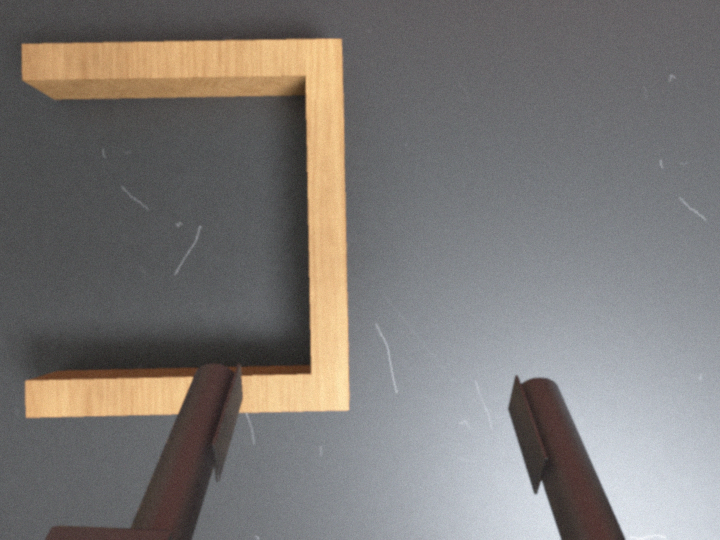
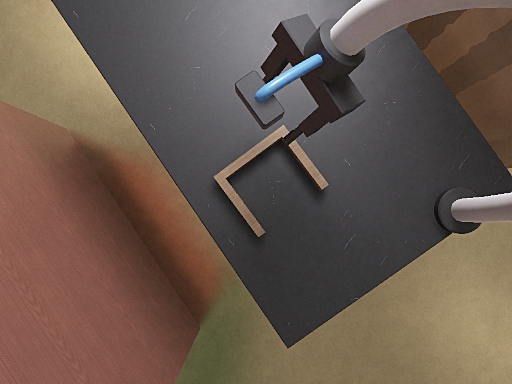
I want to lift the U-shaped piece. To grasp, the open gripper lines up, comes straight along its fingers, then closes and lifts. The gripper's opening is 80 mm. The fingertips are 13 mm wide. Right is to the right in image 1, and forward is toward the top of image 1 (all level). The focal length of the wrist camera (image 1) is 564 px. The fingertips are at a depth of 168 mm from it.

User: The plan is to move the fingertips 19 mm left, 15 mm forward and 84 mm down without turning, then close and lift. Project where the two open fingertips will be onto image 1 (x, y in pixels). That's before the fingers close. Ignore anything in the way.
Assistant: (237, 312) and (416, 320)

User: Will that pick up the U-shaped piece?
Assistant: Yes

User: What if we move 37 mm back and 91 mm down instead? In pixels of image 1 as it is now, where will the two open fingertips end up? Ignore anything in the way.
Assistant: (281, 427) and (456, 434)

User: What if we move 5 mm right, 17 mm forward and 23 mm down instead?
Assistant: (269, 317) and (505, 327)

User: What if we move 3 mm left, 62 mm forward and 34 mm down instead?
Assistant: (253, 189) and (476, 199)

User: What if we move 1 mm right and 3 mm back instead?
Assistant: (245, 390) and (514, 401)

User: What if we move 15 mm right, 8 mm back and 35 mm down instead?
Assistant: (303, 387) and (525, 396)

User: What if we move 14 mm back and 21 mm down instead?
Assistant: (254, 411) and (493, 421)

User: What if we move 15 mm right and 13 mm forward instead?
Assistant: (292, 338) and (560, 349)

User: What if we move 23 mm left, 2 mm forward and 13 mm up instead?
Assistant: (148, 383) and (441, 395)
